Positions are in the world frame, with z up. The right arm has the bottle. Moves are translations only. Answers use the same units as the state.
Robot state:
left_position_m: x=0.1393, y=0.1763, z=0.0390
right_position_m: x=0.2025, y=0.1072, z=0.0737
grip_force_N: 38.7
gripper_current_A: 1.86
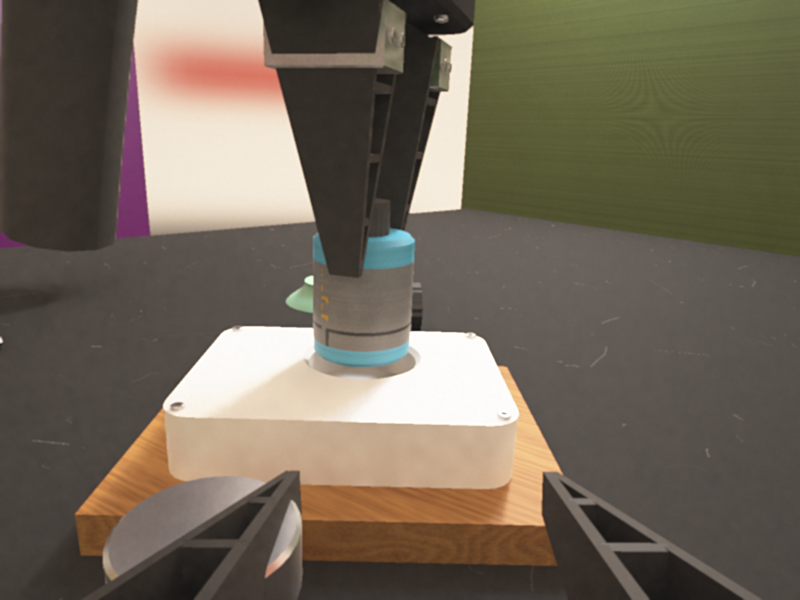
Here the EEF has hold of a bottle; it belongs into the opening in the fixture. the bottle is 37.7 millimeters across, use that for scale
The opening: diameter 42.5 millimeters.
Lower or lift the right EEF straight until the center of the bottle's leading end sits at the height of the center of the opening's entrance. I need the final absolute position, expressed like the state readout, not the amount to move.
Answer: x=0.2025, y=0.1072, z=0.0715

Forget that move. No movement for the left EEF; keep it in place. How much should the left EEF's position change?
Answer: x=0.0000, y=0.0000, z=0.0000

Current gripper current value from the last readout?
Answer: 1.86 A
